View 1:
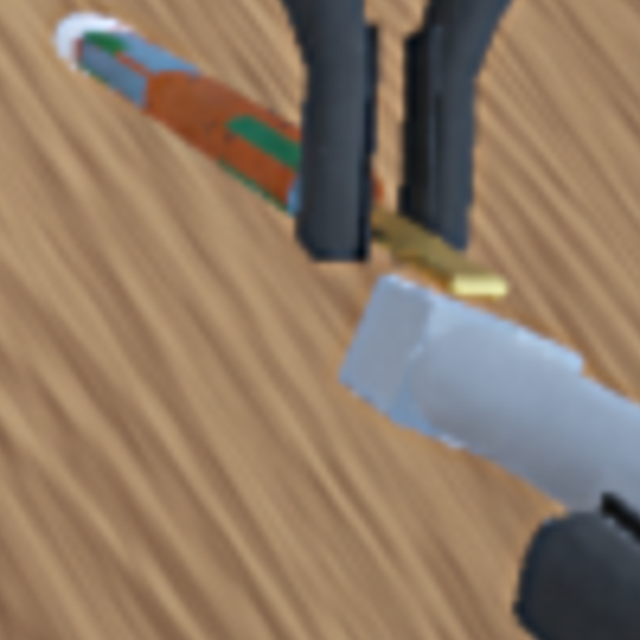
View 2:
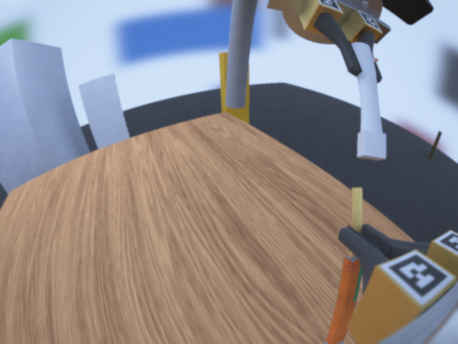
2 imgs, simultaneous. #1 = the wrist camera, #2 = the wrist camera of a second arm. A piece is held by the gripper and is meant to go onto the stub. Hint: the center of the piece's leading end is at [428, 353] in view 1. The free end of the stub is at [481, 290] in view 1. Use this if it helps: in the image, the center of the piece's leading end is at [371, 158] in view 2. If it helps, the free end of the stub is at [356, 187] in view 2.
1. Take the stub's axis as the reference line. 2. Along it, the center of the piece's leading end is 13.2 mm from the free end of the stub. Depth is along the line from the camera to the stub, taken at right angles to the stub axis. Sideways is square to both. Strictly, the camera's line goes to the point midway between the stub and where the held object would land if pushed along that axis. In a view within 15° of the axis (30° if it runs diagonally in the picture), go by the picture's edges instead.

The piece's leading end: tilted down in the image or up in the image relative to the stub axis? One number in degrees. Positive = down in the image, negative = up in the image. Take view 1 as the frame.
3
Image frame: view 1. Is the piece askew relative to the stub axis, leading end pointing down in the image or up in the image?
down
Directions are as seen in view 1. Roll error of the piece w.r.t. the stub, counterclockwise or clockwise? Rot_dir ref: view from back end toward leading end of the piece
clockwise
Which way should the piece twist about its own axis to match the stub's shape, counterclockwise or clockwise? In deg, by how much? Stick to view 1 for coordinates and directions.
counterclockwise, 16°
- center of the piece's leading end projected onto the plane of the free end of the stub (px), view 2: [373, 186]
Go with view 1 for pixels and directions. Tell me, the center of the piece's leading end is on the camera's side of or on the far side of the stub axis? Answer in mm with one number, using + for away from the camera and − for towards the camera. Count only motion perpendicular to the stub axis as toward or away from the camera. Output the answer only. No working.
-9.9
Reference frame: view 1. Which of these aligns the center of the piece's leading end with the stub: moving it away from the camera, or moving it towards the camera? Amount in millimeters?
away, 9.9 mm
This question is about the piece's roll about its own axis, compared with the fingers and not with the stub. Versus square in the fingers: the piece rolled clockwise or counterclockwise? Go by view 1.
clockwise
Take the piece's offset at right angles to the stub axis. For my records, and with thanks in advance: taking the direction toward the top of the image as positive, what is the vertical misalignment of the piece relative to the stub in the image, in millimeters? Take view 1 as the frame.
-6.5 mm
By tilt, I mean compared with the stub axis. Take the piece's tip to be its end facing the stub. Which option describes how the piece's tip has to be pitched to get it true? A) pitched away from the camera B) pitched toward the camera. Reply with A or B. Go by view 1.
B
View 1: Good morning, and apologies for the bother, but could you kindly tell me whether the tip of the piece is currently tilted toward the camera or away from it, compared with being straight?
Away
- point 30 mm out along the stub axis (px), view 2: [349, 121]
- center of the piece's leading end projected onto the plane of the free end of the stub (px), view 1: [358, 299]
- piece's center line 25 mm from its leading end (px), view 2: [370, 108]
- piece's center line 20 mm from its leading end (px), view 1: [535, 417]
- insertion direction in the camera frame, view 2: [0.01, 0.99, -0.12]
